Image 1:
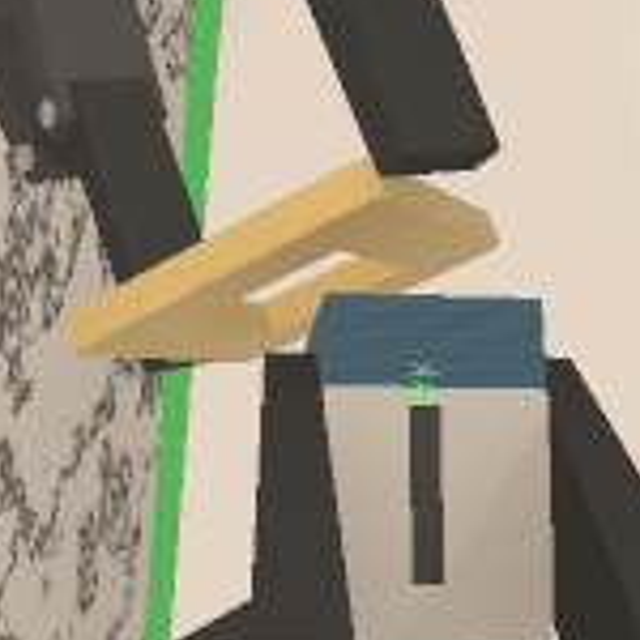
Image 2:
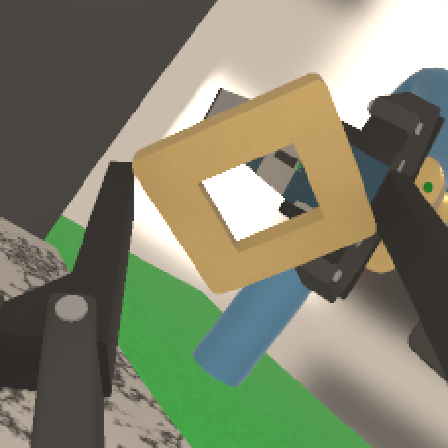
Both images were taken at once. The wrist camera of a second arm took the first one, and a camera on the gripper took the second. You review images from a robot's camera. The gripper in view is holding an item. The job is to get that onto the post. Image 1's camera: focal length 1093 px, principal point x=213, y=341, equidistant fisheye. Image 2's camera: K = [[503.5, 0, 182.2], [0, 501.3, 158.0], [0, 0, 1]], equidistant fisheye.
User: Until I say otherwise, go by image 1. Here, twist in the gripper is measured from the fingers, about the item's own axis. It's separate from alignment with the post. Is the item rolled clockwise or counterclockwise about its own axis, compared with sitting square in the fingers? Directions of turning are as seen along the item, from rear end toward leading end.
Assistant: Counterclockwise

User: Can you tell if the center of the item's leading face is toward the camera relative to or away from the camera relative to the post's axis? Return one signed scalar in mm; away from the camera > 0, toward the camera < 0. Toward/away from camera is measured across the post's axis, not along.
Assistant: 24

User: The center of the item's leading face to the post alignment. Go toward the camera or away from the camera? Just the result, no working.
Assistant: Toward

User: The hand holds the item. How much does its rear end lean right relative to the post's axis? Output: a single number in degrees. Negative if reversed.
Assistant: -18.9

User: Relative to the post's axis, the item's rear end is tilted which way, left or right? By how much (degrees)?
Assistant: Left, 18.9°

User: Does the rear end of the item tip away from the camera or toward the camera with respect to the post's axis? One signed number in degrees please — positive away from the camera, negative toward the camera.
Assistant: -2.7

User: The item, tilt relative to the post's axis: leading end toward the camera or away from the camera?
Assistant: Away

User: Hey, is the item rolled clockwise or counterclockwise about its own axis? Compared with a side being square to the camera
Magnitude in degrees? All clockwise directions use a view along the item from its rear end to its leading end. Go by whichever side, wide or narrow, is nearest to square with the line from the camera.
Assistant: Clockwise, 23.6°

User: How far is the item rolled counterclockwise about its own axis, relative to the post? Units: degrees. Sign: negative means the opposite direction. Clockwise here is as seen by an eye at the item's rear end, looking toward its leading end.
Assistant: -33.9
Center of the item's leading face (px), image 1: x=302, y=296
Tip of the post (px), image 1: x=414, y=324
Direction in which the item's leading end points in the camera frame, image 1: [0.31, 0.92, -0.23]
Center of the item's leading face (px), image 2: x=261, y=190
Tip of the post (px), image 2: x=343, y=186
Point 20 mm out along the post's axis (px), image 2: x=382, y=209
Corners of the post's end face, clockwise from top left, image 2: x=332, y=133, x=390, y=167, x=352, y=234, x=293, y=205
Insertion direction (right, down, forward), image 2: [-0.16, -0.22, 0.96]
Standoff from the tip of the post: 10 mm
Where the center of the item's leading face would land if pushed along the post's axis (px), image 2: x=248, y=178
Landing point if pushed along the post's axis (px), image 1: x=302, y=375
